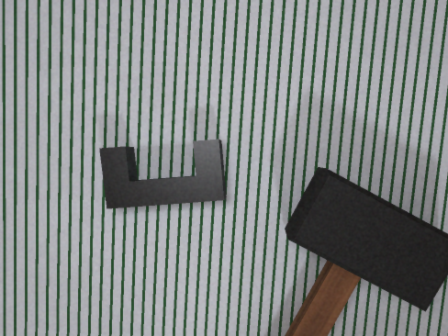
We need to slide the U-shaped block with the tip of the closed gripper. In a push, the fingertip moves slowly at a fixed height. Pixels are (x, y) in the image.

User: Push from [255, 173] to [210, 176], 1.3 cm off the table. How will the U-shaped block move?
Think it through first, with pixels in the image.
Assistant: In the image, it goes mostly left.
The center of mass is at [166, 179].
The push's line passes through the center of mass.
Pushing left, through the center of mass, slides it with almost no turn.
Answer: It slides along with almost no turn.
